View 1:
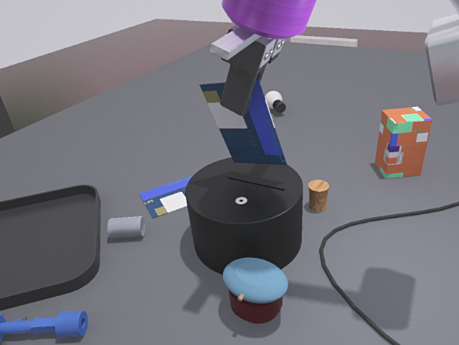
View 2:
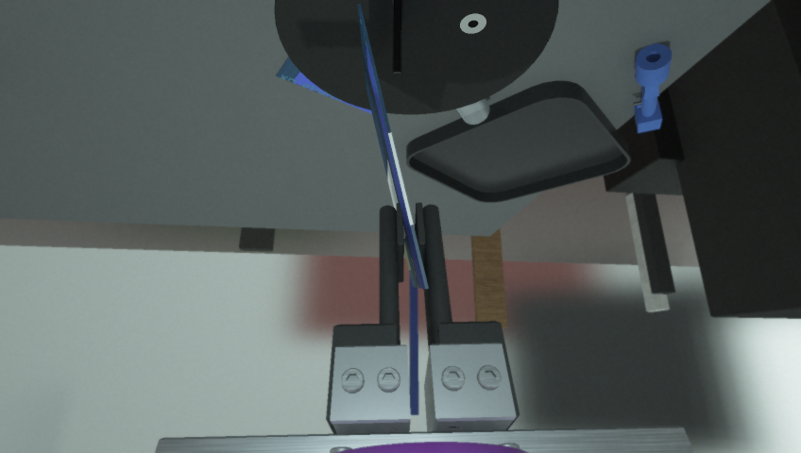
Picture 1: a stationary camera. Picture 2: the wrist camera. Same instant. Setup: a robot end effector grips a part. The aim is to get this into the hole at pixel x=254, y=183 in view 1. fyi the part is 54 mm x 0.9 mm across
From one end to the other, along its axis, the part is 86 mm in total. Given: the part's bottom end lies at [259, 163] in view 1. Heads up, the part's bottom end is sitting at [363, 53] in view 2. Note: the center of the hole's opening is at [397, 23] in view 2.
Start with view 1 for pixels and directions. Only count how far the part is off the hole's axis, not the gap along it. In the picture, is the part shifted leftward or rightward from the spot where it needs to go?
It's shifted rightward.

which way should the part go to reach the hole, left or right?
left

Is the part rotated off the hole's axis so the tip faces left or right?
right

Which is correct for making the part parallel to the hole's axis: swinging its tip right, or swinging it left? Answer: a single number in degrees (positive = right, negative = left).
-15

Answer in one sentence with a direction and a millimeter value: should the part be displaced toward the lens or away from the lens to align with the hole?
It should be displaced 11.1 mm toward the lens.

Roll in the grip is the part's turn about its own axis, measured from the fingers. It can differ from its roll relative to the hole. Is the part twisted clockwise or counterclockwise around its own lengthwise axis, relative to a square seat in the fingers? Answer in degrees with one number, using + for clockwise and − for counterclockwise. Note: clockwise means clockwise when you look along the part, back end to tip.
1

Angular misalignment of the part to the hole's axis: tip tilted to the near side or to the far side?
far side

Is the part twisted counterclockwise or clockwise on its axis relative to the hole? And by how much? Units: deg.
0°

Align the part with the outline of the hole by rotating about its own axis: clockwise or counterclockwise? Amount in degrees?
0°
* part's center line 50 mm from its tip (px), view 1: [242, 119]
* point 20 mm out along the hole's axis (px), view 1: [253, 164]
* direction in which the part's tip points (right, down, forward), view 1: [0.33, 0.72, 0.61]
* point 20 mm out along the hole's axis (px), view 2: [397, 68]
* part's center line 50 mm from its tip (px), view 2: [394, 184]
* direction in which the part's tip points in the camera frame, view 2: [-0.22, -0.96, 0.14]
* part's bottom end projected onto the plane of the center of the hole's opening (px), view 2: [364, 23]
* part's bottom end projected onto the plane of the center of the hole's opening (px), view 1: [260, 176]

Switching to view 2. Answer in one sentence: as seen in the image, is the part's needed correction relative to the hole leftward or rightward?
Its needed correction is rightward.

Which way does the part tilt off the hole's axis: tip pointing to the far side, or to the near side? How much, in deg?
near side, 9°

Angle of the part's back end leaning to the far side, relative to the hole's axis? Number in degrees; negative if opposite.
9

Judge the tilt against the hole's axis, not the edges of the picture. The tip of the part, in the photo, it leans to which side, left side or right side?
left

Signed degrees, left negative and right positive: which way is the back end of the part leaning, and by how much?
+14°
